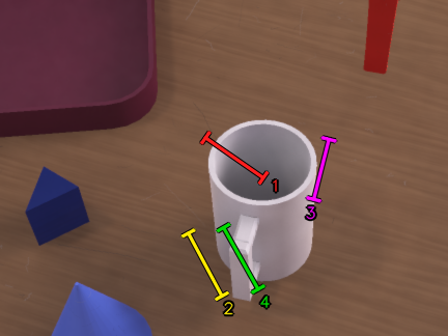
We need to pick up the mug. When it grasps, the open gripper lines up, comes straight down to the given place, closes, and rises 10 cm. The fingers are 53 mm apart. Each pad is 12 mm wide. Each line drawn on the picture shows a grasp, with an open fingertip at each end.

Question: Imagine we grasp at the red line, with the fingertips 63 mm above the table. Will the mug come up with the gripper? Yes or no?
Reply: Yes
